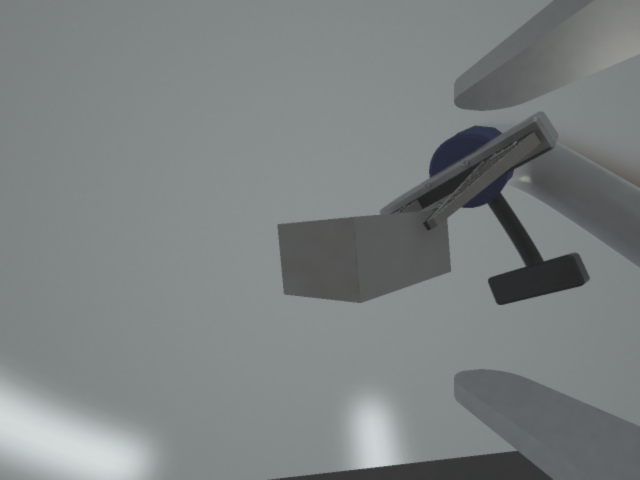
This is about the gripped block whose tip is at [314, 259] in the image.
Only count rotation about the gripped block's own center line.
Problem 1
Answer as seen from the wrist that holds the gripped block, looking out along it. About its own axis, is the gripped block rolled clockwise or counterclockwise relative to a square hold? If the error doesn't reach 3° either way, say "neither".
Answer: counterclockwise
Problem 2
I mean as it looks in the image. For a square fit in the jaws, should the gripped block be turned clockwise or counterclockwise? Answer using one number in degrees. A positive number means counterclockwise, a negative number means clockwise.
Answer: +22
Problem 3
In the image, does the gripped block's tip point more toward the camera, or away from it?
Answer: toward
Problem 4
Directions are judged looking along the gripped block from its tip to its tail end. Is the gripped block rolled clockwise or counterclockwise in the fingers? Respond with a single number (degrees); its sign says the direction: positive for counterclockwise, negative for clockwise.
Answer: -22
